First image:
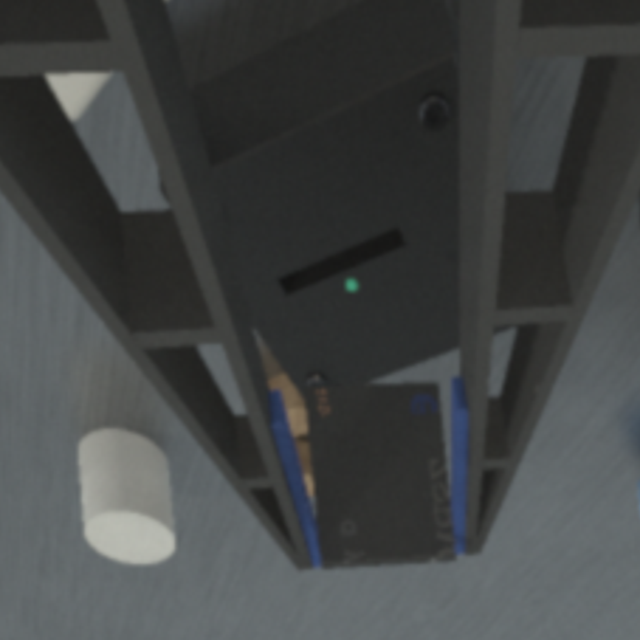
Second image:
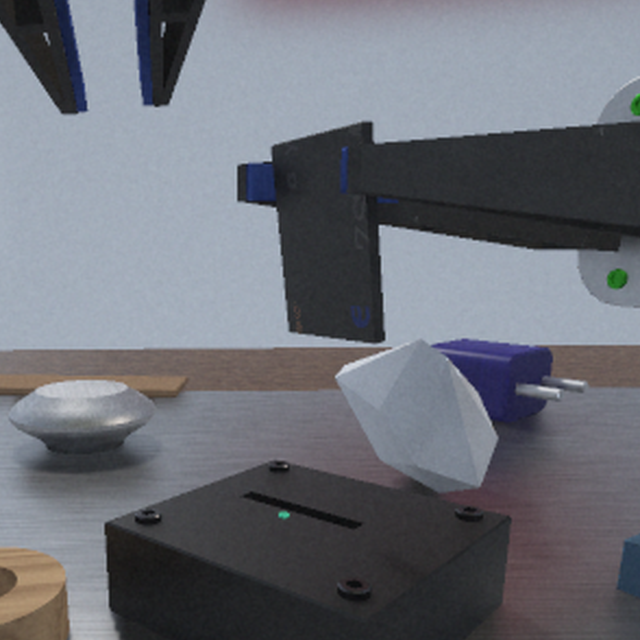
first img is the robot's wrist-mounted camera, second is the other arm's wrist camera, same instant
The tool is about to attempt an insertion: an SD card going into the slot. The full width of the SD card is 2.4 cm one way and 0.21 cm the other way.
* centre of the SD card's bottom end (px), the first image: (371, 387)
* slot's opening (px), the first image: (340, 262)
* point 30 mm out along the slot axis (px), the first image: (359, 402)
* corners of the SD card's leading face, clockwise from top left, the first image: (302, 385), (438, 380), (438, 389), (305, 394)
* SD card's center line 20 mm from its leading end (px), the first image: (382, 497)
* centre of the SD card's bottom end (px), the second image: (333, 336)
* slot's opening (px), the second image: (299, 509)
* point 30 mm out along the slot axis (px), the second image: (302, 344)
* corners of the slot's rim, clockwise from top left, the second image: (239, 496), (251, 491), (365, 523), (353, 529)
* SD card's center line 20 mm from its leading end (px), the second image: (323, 214)
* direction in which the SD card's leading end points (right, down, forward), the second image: [0.13, 0.94, 0.31]
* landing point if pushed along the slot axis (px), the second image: (327, 509)
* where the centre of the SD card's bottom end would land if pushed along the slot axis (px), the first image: (351, 237)
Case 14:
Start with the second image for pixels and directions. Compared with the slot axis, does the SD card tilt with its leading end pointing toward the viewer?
no
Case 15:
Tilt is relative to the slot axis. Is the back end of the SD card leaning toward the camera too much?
Yes
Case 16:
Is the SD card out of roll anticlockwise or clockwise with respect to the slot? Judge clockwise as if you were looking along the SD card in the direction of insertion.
clockwise
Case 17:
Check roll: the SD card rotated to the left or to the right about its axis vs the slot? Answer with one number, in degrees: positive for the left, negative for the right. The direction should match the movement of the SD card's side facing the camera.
19
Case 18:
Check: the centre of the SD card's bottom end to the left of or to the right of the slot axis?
right
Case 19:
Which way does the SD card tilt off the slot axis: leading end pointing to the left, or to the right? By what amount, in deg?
6° right
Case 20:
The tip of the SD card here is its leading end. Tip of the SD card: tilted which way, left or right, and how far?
6° to the right
